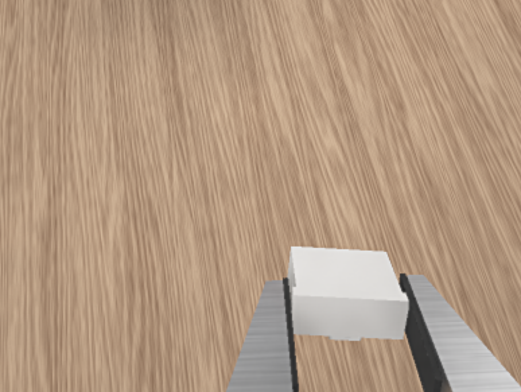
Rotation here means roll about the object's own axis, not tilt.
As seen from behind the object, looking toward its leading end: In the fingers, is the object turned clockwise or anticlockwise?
clockwise
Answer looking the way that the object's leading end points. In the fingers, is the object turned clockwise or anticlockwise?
clockwise
